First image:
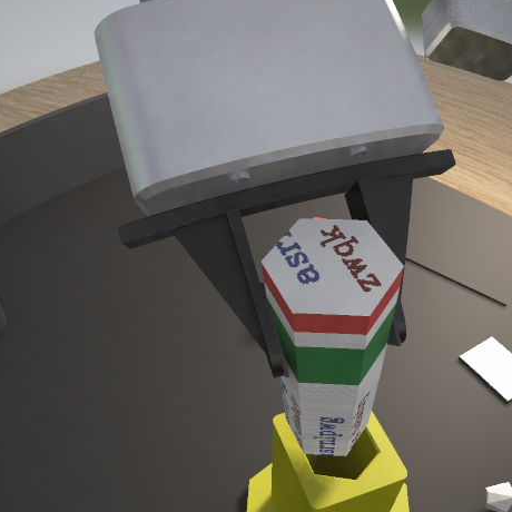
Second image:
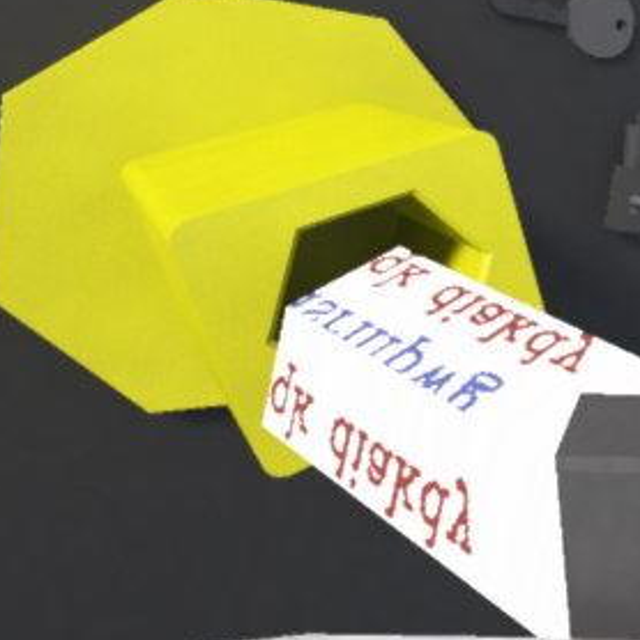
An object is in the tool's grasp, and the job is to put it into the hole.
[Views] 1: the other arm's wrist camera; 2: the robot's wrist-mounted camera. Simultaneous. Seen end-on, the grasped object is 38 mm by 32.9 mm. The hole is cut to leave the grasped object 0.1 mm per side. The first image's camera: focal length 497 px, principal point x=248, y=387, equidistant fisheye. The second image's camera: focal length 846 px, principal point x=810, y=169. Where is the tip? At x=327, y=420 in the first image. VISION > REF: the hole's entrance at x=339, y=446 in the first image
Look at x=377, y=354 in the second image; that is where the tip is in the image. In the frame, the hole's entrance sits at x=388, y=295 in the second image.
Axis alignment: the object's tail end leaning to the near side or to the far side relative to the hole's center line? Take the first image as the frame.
Near side
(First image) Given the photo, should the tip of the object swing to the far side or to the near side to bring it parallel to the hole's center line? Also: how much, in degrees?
Near side, 15°
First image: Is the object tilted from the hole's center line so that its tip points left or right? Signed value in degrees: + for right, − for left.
2
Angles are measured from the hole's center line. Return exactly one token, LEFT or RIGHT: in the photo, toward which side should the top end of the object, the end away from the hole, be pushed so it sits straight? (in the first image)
RIGHT
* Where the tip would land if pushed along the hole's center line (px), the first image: x=324, y=436
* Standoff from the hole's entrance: 13.0 mm
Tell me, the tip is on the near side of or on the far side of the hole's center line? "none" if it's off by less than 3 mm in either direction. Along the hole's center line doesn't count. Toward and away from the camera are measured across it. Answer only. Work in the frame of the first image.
Far side
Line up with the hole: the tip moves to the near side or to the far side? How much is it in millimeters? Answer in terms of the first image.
Near side, 3.6 mm
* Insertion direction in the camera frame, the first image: [0.03, 0.65, 0.76]
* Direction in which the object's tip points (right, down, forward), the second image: [-0.83, -0.22, 0.52]
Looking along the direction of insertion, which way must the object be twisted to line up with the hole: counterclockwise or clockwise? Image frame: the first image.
clockwise
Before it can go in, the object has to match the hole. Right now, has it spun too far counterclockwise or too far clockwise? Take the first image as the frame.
counterclockwise
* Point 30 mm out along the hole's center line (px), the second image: x=448, y=339
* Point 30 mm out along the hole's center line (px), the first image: x=347, y=407
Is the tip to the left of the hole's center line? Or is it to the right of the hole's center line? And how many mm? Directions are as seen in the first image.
Left, 7.8 mm
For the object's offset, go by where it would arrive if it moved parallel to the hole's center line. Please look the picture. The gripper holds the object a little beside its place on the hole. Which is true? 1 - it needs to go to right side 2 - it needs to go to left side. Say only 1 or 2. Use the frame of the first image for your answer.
1
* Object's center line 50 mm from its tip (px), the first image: x=329, y=369
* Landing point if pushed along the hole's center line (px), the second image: x=354, y=334
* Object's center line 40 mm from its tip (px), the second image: x=531, y=446
